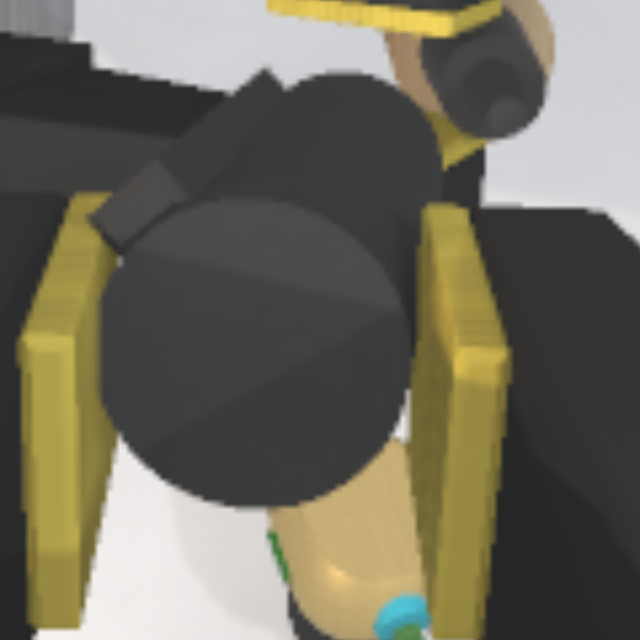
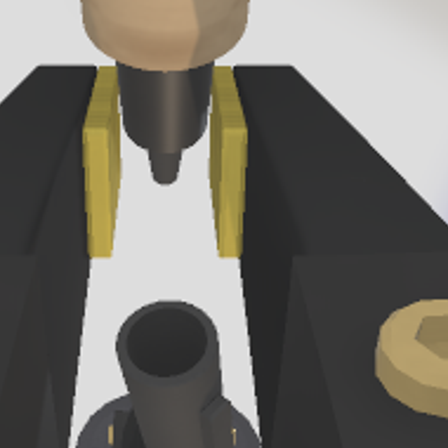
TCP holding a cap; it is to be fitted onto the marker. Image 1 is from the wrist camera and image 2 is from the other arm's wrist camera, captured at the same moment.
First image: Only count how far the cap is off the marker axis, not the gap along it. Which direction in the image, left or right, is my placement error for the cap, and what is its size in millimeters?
Left, 15 mm
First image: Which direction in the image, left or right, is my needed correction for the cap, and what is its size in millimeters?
Right, 15 mm
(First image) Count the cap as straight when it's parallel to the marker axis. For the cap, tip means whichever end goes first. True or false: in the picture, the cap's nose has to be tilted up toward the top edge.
True
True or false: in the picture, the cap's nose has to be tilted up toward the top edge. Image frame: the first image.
True
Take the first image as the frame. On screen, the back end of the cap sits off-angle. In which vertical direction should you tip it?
Down
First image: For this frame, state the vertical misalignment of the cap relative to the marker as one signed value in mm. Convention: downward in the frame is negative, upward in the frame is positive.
+1 mm
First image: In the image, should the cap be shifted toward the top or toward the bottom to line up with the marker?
Toward the bottom
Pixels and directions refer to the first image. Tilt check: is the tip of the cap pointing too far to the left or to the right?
right
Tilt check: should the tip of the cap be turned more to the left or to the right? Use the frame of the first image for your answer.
left
